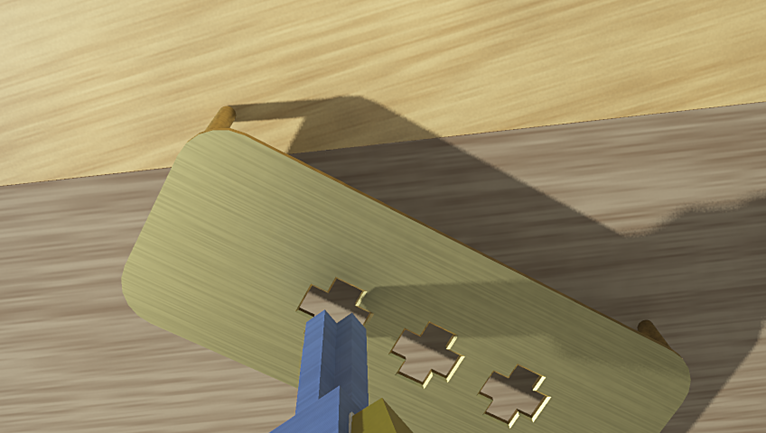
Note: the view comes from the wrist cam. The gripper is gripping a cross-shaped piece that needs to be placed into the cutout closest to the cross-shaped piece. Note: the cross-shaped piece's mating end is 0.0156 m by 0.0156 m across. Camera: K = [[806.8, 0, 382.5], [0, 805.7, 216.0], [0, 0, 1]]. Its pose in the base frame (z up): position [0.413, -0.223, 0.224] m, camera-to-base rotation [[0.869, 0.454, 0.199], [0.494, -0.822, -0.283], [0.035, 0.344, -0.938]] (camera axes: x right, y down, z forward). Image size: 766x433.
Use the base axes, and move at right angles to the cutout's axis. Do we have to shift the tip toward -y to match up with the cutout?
no
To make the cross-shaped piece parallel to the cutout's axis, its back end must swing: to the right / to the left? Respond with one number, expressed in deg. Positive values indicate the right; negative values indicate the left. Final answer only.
0
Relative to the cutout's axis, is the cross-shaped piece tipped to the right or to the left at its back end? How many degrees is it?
0°
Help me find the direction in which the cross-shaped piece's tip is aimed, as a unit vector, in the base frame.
[0.00, 0.00, -1.00]
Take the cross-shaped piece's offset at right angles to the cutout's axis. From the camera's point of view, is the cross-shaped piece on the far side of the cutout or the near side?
The far side
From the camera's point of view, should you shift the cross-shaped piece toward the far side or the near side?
The near side
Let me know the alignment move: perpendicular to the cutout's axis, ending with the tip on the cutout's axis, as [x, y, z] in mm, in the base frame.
[-0.6, 0.7, 0.0]
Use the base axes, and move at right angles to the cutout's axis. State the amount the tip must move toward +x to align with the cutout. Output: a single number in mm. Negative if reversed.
-0.6
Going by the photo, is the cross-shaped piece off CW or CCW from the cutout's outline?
It's off 25° CW.
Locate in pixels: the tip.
(334, 336)
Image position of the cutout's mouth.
(334, 312)
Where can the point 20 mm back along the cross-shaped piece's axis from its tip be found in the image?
(332, 378)
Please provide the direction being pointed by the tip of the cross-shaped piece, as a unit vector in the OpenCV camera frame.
[-0.03, -0.34, 0.94]
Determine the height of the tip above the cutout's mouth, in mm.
11.5 mm
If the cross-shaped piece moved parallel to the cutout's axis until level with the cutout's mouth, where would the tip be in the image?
(335, 315)
